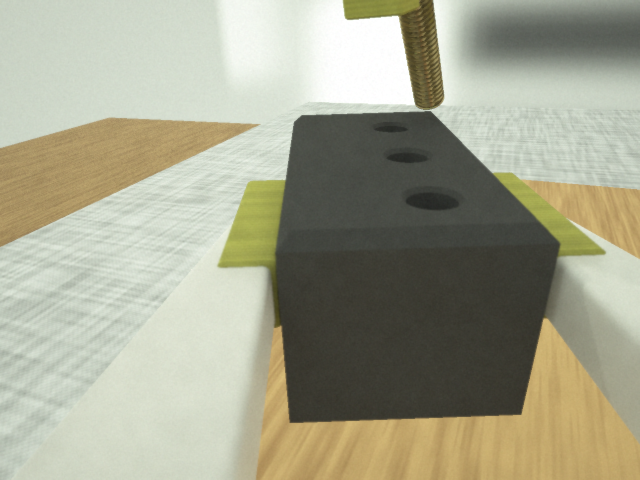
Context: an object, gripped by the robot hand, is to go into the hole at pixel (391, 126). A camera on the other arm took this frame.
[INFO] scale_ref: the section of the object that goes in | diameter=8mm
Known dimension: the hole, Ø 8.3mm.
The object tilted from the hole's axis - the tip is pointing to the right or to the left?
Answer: right

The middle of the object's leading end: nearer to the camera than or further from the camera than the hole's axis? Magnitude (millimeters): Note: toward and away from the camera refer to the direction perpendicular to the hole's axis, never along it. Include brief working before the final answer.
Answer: Tip at [429, 99], hole at [391, 126]
Gap along the axis ≈ 3.8 mm
Pushed straight in, it lands at [428, 114]
Its miss has a component of 12.7 px further from the camera
Scale that way ≈ 0.96 px/mm
Offset = 12.7 / 0.96 = 13.2 mm
Answer: further, 13.2 mm

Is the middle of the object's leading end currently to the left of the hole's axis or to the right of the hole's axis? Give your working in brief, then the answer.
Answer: Tip at [429, 99], hole at [391, 126]
Gap along the axis ≈ 3.8 mm
Pushed straight in, it lands at [428, 114]
Its miss has a component of 36.0 px to the right
Scale that way ≈ 4.02 px/mm
Offset = 36.0 / 4.02 = 9.0 mm
Answer: right

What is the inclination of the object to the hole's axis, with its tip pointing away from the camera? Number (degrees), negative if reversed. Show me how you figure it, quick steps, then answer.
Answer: If it were straight, the object would be seen about 79° from end-on
It's seen about 48° from end-on
Its rear end leans 79 - 48 = 31° nearer to the camera, so its tip points further from the camera
Answer: 31

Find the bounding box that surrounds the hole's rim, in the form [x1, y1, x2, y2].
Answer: [374, 122, 408, 131]

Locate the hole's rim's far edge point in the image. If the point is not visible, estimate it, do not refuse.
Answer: [392, 122]

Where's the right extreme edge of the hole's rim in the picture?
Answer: [408, 127]

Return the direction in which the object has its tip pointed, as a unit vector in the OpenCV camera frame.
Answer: [0.29, 0.52, 0.81]
